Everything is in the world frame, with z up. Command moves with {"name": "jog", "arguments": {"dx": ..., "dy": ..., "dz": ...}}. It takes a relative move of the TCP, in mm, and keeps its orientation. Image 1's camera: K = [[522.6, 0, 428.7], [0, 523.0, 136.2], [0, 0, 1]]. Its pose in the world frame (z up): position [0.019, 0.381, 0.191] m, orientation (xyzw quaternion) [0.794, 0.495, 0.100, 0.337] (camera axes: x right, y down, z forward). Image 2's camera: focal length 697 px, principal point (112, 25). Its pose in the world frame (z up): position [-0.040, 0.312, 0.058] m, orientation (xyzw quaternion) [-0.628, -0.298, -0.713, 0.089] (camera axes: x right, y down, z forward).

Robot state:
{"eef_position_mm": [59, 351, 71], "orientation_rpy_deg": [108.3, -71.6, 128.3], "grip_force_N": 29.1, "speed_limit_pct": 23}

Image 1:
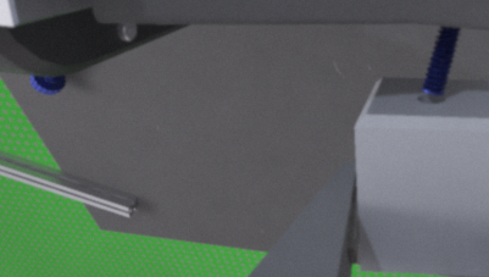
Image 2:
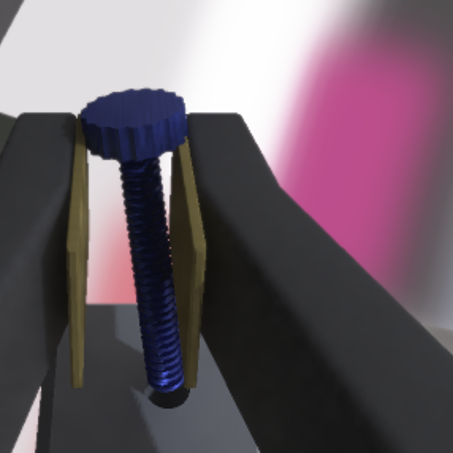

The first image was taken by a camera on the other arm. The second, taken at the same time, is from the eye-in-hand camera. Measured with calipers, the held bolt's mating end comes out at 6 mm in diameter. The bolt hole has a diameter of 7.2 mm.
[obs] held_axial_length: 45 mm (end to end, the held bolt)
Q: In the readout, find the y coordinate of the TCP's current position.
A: 351
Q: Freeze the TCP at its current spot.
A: {"name": "jog", "arguments": {"dx": 0, "dy": 0, "dz": 0}}
